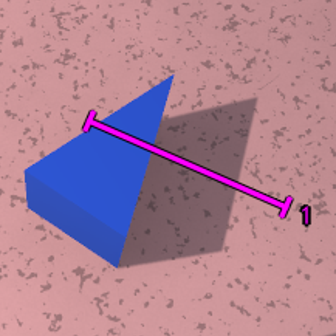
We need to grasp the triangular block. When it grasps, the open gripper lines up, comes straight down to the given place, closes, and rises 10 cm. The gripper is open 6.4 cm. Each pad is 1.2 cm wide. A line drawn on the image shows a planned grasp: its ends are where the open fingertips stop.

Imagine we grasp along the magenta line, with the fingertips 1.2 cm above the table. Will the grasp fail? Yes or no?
No
